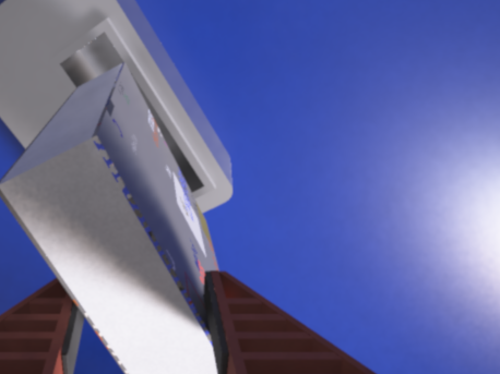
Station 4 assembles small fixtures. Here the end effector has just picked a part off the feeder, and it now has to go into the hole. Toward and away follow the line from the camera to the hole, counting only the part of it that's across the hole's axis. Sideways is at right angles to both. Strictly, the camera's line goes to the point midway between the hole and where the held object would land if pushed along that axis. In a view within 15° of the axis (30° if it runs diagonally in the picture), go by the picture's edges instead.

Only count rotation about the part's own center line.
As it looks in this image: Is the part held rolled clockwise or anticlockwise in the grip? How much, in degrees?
27° anticlockwise
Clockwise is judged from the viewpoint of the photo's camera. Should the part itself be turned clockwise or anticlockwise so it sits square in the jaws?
Clockwise
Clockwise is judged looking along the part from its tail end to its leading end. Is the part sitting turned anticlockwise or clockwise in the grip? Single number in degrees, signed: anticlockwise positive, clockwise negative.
27
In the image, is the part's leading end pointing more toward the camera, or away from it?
Away
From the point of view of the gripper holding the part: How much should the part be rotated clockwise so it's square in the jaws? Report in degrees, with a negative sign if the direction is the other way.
27
